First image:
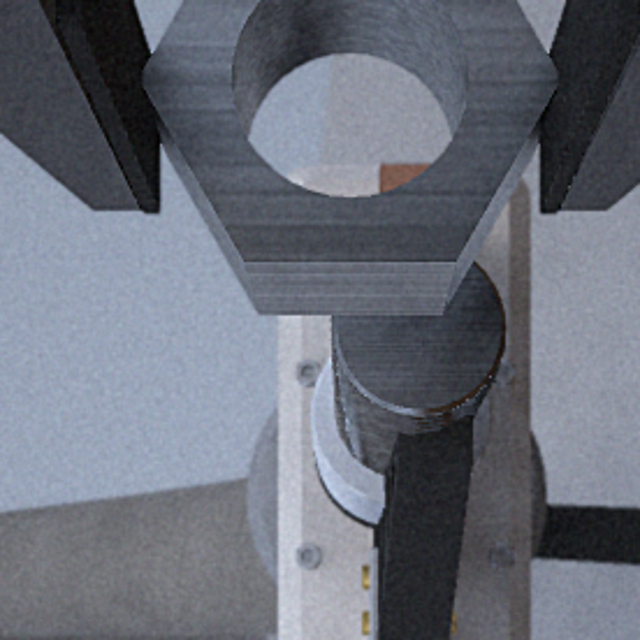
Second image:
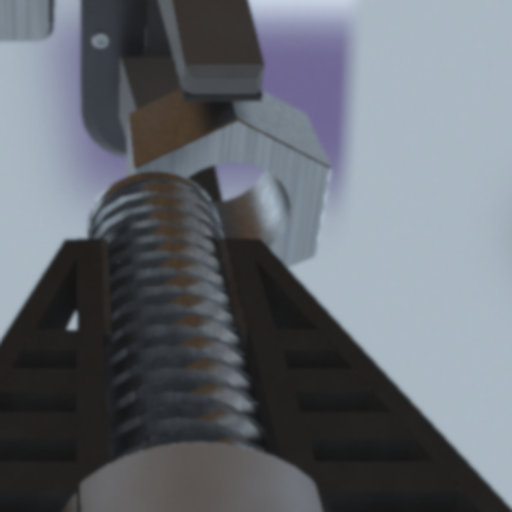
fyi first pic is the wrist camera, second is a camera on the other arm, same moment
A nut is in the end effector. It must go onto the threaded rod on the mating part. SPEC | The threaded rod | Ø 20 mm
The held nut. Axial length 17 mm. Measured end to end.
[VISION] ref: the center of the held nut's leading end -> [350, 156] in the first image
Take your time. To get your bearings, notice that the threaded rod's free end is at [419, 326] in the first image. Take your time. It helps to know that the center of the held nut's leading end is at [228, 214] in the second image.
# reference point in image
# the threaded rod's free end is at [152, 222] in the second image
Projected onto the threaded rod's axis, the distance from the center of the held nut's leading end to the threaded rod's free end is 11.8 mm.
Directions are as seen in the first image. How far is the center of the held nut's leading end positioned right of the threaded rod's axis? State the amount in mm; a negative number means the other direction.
-8.8

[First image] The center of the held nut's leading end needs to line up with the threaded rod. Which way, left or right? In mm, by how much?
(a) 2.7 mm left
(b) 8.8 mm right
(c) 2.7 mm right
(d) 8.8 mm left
b

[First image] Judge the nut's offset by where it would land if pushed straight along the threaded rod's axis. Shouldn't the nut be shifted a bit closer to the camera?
Yes
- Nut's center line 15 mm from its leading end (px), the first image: [350, 88]
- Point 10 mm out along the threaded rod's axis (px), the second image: [147, 182]
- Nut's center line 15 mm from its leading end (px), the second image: [215, 163]
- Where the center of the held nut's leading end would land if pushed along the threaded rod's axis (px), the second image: [240, 261]
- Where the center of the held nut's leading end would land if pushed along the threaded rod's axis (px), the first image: [350, 199]
